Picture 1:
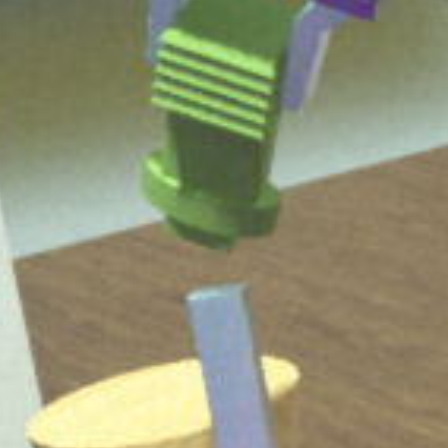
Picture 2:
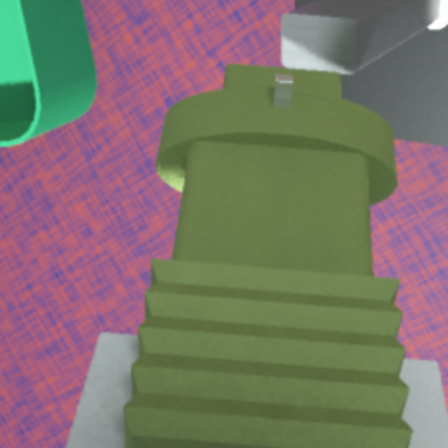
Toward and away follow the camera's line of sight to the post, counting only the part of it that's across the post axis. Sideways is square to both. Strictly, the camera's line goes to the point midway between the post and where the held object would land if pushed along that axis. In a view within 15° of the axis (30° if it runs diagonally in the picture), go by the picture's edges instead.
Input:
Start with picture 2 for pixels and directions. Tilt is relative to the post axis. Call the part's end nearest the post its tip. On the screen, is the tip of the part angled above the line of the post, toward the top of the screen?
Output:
Yes
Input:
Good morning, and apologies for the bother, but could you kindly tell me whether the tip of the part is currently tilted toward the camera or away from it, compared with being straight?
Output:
Away
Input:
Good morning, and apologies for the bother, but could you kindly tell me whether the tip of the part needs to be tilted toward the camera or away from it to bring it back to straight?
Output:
Toward
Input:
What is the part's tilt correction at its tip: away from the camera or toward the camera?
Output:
The tip needs 6.6° toward the camera.
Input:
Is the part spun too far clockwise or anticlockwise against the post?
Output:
clockwise
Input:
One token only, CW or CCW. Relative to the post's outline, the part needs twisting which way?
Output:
CCW
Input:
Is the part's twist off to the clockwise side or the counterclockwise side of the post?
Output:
clockwise
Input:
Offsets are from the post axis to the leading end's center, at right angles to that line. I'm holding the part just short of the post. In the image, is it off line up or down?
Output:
down
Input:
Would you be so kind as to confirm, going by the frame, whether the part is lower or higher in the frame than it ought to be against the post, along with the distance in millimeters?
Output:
Lower, 6 mm
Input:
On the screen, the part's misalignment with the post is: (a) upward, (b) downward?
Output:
(b) downward
